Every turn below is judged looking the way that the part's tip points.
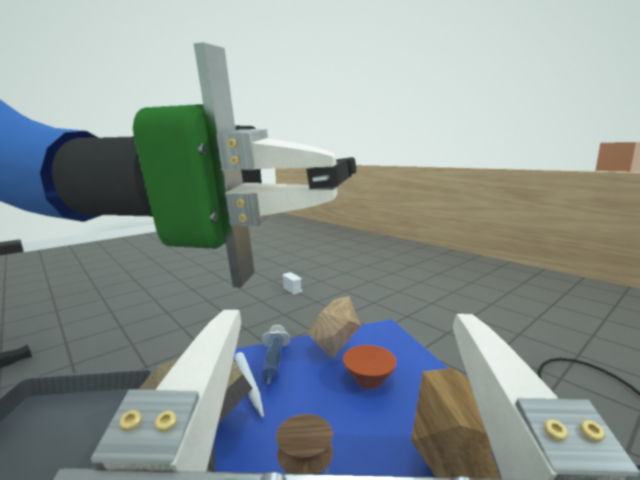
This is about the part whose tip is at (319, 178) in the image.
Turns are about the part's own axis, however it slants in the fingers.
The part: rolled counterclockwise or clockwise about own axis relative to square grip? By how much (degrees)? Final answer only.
clockwise, 7 degrees

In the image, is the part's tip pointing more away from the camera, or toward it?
toward

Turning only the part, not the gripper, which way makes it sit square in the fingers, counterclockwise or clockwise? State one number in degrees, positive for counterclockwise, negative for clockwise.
7
